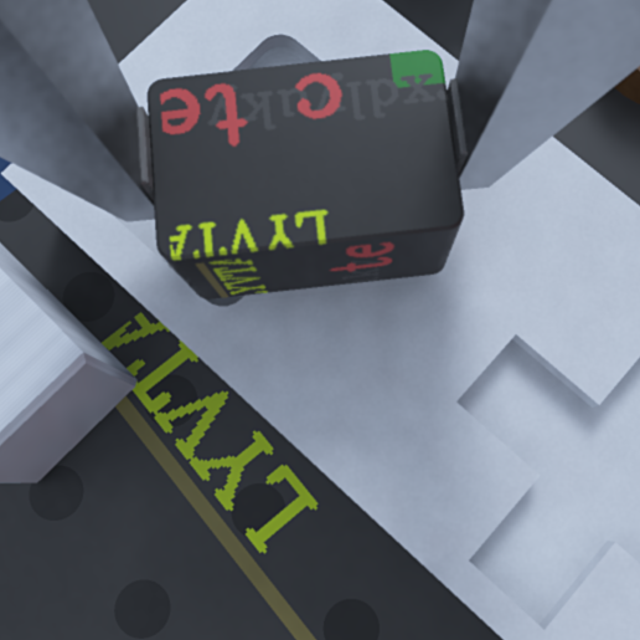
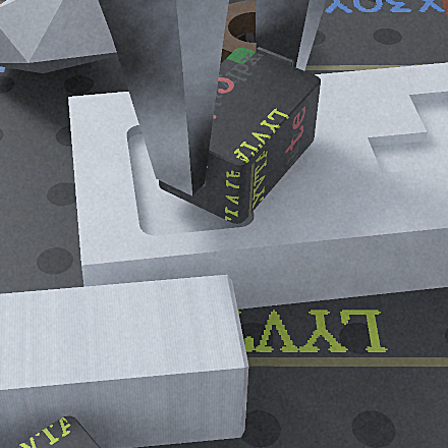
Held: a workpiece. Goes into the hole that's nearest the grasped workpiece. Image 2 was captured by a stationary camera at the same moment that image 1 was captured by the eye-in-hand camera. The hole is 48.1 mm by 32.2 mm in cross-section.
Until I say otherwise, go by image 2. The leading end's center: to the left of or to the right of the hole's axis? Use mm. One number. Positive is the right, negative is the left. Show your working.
Leading end at (238, 162), hole at (187, 173)
Gap along the axis ≈ 2.1 mm
Pushed straight in, it lands at (237, 167)
Its miss has a component of 50.5 px to the right
Scale that way ≈ 3.41 px/mm
Offset = 50.5 / 3.41 = 14.8 mm
So: 14.8
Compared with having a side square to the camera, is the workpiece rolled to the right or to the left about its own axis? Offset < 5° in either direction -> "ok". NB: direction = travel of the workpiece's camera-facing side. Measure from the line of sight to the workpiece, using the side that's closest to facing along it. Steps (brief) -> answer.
Across its leading end, its midline runs from (199, 144) to (278, 180)
Square to the camera, that would run from (191, 160) to (285, 164)
So it's rolled about 30° to the left
So: left
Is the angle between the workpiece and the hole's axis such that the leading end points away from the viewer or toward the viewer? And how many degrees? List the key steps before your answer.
Leading end at (238, 162)
20 mm back along its center line: (240, 109)
If it were straight, that would be at (240, 108)
The difference has a component of 1.2 px toward the viewer
At about 2.24 px/mm, that's 1.2 / 2.24 = 0.5 mm
Its tail end leans asin(0.5 / 20) = 1° that way, so its leading end points away from the viewer
So: away, 1°
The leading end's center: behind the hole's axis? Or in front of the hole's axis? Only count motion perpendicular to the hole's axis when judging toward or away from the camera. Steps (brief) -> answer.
Image 2: leading end at (238, 162), hole at (187, 173)
Image 1: leading end at (313, 211), hole at (252, 164)
Let g be the gap along the axis, d the offset away from image 2's camera, and s the offset to the right in image 2
s ≈ 14.8 mm
In image 2 it looks 3.1 mm out along the axis: 0.74 g + 0.67 d - 0.02 s = 3.1
In image 1 it looks 8.0 mm across the axis (right is positive): 0.93 d + 0.36 s = 8.0
Solving: g = 2.0 mm, d = 2.9 mm
So: behind
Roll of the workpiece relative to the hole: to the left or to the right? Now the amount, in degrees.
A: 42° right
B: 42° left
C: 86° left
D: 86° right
B
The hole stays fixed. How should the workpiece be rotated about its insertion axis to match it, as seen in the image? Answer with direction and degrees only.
counterclockwise 42 degrees
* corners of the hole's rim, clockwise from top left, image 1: (96, 200), (278, 25), (404, 129), (224, 316)
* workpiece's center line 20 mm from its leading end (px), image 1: (304, 160)
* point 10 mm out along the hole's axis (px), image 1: (244, 137)
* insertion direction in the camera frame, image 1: [0.00, 0.19, 0.98]
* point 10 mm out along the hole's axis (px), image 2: (187, 147)
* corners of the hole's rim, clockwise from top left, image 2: (125, 126), (228, 116), (256, 225), (141, 237)
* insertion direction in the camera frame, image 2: [0.02, 0.73, 0.68]
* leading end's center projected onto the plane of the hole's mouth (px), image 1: (314, 215)
